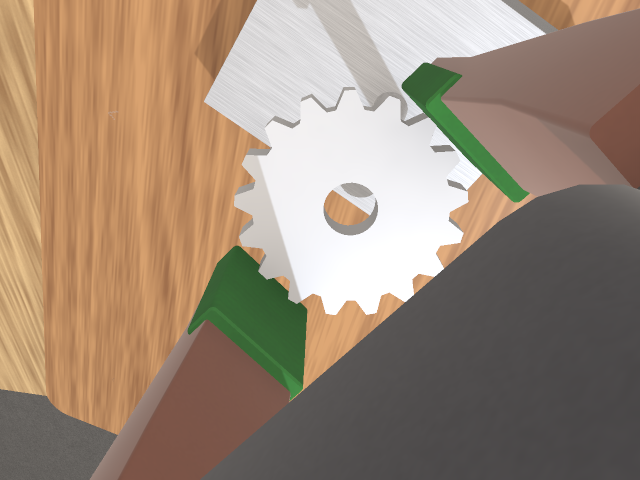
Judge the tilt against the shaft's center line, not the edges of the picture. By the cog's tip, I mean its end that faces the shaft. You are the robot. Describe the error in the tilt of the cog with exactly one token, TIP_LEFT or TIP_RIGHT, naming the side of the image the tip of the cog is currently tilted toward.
TIP_LEFT
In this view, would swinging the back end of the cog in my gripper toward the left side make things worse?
No
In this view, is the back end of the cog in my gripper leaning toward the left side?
No
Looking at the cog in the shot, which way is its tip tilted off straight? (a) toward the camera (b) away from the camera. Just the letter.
b
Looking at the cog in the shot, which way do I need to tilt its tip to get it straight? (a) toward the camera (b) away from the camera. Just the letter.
a
